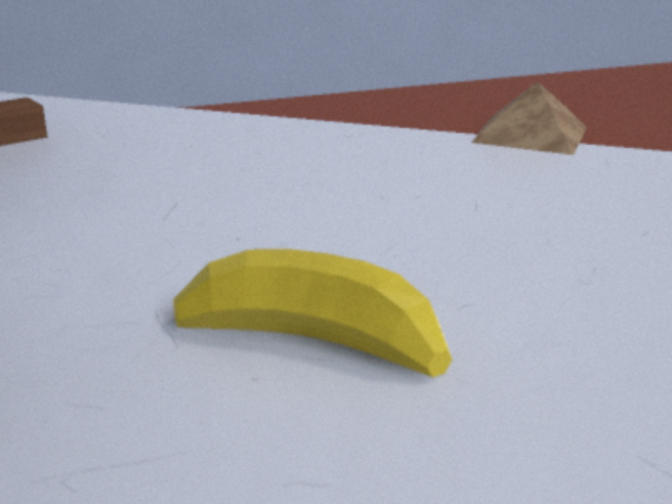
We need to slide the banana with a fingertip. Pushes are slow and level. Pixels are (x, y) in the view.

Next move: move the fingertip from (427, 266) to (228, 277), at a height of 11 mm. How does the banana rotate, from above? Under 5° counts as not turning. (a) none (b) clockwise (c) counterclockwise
c
